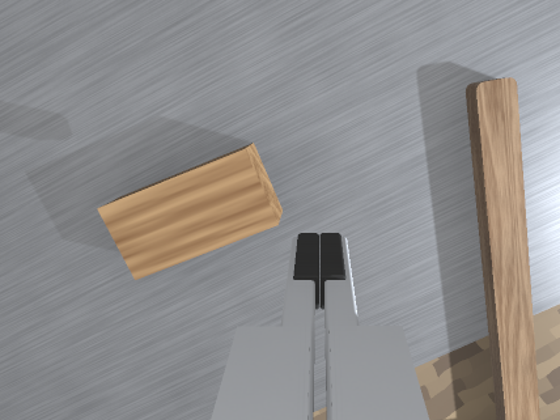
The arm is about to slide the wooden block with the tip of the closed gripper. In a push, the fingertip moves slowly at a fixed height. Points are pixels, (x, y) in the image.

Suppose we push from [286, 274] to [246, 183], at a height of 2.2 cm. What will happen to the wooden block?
It slides, and turns counterclockwise by about 35° (seen from above).

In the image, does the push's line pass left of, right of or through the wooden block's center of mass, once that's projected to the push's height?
Right of it

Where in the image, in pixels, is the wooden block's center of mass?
[196, 209]

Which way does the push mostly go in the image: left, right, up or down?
up
